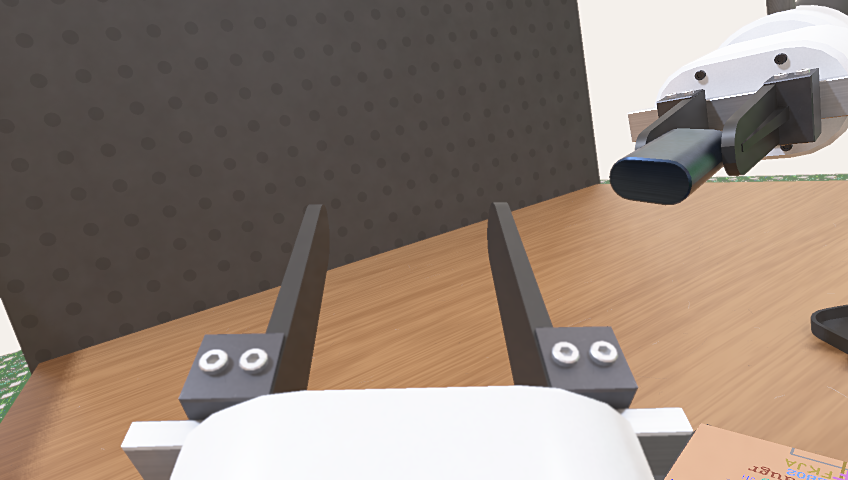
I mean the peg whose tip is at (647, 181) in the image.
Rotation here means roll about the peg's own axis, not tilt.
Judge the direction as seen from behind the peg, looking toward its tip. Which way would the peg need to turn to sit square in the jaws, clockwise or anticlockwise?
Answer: clockwise
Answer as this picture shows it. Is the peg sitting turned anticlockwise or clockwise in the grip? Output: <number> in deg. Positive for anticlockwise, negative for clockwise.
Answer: -10
